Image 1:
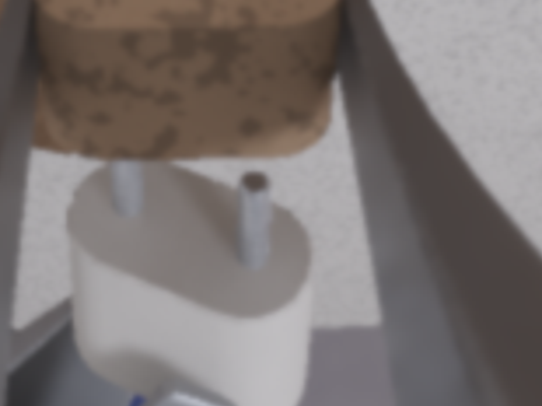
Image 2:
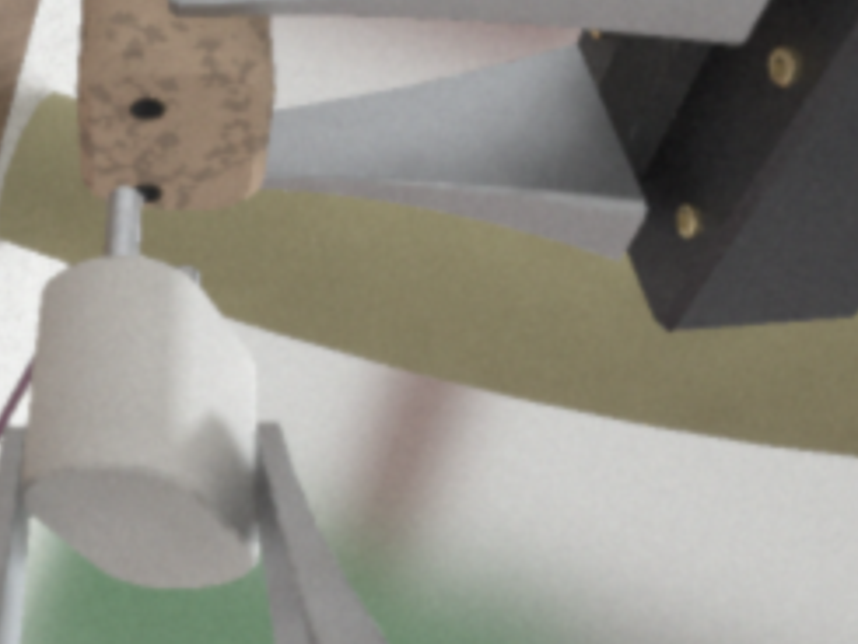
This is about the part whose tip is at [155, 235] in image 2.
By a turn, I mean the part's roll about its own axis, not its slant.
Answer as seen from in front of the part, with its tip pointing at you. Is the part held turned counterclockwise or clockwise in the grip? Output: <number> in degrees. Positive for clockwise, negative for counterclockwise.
25.7
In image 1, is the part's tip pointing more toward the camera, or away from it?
toward
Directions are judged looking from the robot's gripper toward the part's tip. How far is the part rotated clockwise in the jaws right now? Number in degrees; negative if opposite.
-25.7
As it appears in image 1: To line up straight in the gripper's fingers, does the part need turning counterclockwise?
yes
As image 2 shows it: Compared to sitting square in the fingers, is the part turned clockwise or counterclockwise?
counterclockwise
